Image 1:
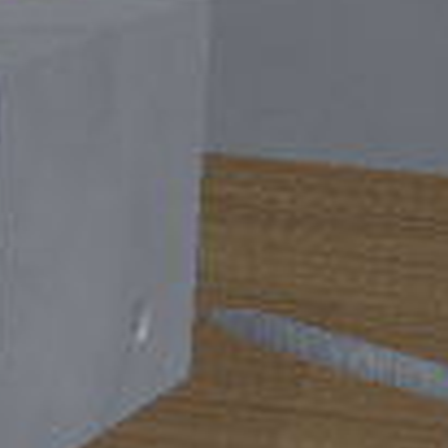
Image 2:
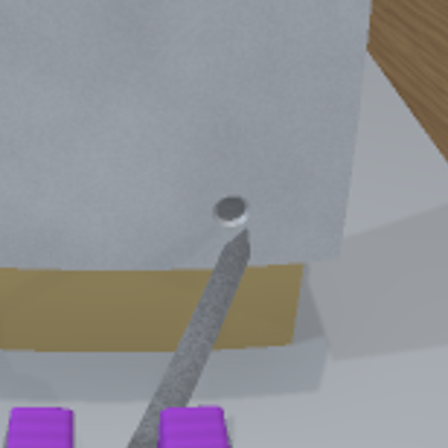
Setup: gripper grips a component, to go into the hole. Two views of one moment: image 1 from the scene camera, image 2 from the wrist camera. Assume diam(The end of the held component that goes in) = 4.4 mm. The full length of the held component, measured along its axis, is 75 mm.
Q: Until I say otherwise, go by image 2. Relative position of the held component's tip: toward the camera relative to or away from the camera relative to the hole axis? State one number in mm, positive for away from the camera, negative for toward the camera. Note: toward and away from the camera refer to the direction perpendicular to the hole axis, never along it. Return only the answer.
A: -2

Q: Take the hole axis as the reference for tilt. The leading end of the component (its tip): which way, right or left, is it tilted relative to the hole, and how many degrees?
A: Right, 20°

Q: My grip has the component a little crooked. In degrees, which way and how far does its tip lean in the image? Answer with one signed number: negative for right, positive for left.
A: -20°
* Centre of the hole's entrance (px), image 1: (140, 320)
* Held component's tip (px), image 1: (204, 312)
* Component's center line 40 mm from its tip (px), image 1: (442, 383)
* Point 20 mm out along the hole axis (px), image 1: (281, 342)
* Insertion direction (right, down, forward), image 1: [-0.92, -0.12, 0.37]
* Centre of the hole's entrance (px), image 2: (231, 211)
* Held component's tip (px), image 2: (246, 230)
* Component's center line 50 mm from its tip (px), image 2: (147, 446)
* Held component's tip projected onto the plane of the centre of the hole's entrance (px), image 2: (238, 201)
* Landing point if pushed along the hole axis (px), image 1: (144, 303)

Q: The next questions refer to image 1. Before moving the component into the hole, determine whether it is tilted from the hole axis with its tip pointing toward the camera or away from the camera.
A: Away
